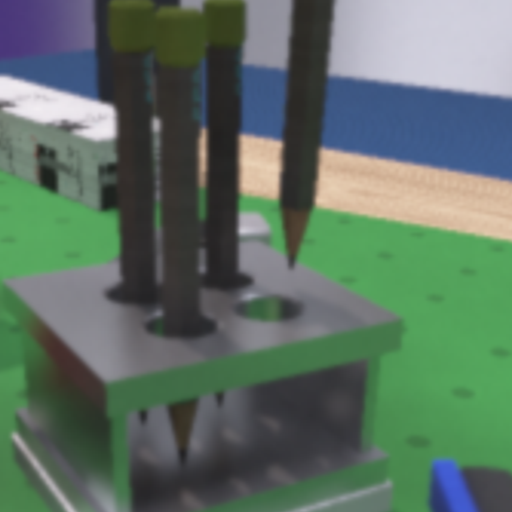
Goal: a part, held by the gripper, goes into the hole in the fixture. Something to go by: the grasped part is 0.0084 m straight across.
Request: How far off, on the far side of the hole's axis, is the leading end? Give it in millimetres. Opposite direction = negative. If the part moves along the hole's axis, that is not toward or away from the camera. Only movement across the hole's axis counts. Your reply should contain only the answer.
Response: 11.8
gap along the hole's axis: 4.1 mm
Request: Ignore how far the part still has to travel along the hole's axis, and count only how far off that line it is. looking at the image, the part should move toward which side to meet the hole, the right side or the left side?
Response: the left side
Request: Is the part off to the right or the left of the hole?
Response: It's off to the right.
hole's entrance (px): [267, 307]
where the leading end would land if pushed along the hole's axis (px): [290, 287]
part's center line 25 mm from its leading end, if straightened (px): [296, 147]
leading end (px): [291, 269]
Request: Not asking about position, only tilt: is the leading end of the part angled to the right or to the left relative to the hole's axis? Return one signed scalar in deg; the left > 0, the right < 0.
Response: 1
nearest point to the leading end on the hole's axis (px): [268, 287]
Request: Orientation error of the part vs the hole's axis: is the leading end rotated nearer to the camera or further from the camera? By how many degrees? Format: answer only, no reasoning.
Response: 13° further
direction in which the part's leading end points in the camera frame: [-0.02, 0.76, 0.66]
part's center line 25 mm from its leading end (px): [300, 157]
